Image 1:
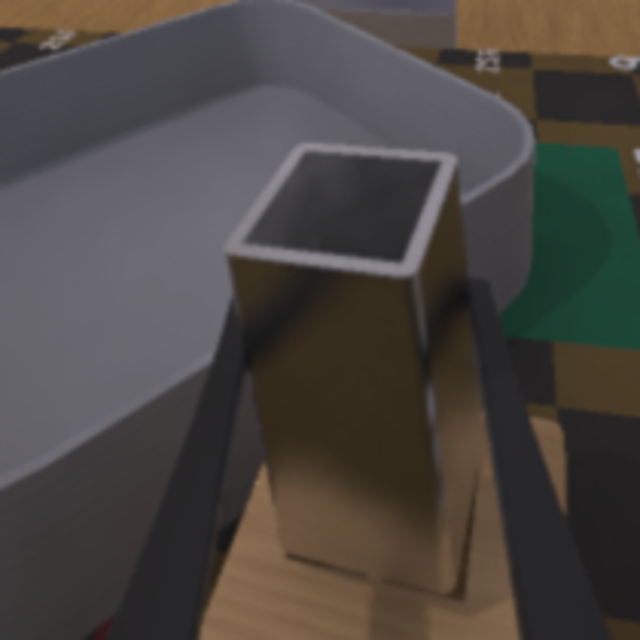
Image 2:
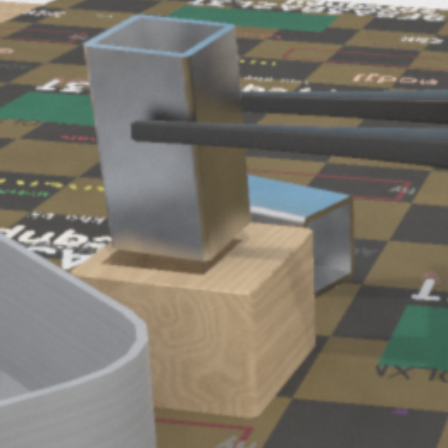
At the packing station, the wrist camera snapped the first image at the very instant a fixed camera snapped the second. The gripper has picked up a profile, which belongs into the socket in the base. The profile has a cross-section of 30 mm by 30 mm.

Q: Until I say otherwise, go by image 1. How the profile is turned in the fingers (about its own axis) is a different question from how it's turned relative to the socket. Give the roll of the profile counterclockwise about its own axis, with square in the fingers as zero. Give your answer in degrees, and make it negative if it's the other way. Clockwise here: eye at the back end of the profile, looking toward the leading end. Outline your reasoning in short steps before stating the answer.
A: Across its leading end, its midline runs from (309, 465) to (471, 501)
Square in the fingers, that would run from (303, 490) to (472, 474)
So it's rolled about 18° clockwise
Answer: -18
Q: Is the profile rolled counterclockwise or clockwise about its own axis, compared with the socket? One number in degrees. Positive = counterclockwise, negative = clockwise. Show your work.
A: Across its leading end, its midline runs from (309, 465) to (471, 501)
Matched to the socket, that would run from (307, 471) to (472, 494)
So it's rolled about 4° clockwise
Answer: -4
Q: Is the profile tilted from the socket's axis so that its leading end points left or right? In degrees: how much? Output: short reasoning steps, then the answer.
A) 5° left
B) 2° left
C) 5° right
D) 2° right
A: Leading end at (387, 482)
50 mm back along its center line: (353, 238)
If it were straight, that would be at (380, 242)
The difference has a component of 27.4 px left
At about 6.24 px/mm, that's 27.4 / 6.24 = 4.4 mm
Its back end leans asin(4.4 / 50) = 5° that way, so its leading end points right
Answer: C
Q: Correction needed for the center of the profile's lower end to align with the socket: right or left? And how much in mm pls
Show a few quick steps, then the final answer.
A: Leading end at (387, 482), socket at (390, 489)
Gap along the axis ≈ 5.7 mm
Pushed straight in, it lands at (388, 507)
Its miss has a component of 2.8 px left
Scale that way ≈ 5.54 px/mm
Offset = 2.8 / 5.54 = 0.5 mm
Answer: 0.5 mm right
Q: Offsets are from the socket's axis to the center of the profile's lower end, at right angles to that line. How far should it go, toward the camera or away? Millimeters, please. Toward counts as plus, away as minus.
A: -3.2 mm
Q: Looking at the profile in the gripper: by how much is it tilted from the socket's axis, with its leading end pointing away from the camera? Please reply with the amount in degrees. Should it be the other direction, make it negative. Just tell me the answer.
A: -2
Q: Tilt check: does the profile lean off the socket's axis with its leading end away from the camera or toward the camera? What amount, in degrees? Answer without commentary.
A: 2° toward
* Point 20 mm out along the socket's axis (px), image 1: (388, 402)
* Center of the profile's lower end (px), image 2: (183, 233)
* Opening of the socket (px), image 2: (173, 251)
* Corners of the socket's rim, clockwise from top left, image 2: (99, 263), (144, 229), (243, 239), (203, 275)
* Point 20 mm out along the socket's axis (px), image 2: (168, 184)
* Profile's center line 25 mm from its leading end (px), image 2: (173, 150)
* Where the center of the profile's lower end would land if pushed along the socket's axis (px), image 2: (184, 252)
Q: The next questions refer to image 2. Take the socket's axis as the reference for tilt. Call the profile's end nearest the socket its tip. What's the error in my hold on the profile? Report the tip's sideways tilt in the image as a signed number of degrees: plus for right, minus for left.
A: 2°
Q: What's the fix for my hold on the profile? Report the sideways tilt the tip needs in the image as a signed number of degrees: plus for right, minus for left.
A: -2°
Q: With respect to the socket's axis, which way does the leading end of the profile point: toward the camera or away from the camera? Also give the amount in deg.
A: 5° away
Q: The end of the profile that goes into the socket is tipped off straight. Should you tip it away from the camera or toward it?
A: toward
